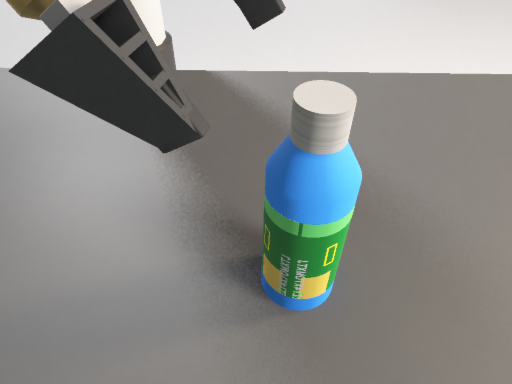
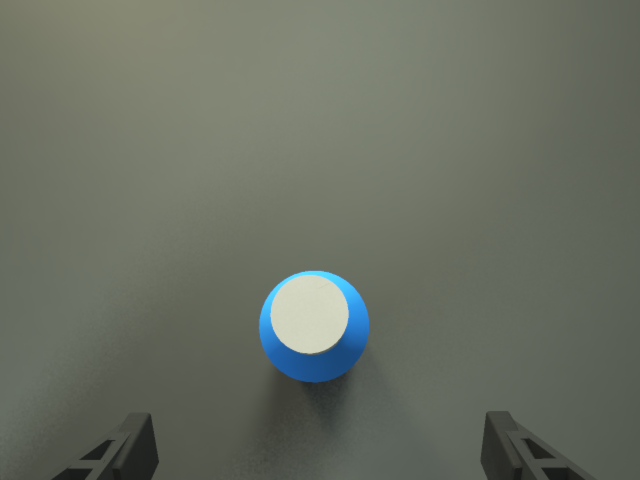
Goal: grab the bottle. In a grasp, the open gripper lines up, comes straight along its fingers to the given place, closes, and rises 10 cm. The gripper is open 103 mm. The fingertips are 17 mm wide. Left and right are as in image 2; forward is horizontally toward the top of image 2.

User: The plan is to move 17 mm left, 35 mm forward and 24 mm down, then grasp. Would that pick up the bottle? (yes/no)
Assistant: yes

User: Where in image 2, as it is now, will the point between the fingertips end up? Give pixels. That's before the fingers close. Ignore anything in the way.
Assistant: (275, 329)

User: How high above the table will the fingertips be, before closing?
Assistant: 131 mm

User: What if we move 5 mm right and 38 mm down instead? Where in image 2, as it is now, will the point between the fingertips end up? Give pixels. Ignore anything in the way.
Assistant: (334, 423)

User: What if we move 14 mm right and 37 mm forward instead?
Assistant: (358, 318)

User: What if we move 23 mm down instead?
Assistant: (319, 427)

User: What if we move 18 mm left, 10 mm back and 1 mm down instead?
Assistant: (259, 469)
